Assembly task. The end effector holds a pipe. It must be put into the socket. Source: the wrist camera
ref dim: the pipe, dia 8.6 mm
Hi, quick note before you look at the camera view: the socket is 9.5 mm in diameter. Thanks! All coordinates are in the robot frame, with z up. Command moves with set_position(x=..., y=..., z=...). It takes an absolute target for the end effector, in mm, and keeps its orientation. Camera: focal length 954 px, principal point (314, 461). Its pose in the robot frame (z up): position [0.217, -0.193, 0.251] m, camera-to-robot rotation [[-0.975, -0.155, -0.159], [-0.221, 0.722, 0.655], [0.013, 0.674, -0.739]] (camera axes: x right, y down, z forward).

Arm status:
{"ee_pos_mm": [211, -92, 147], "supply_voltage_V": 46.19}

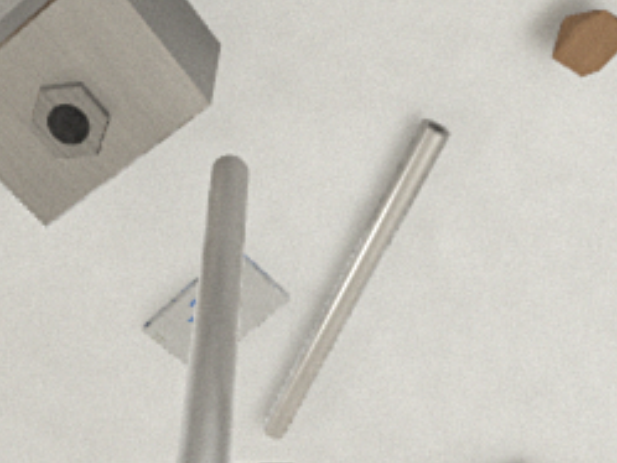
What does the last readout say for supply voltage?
46.19 V
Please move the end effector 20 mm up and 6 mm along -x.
set_position(x=205, y=-92, z=167)
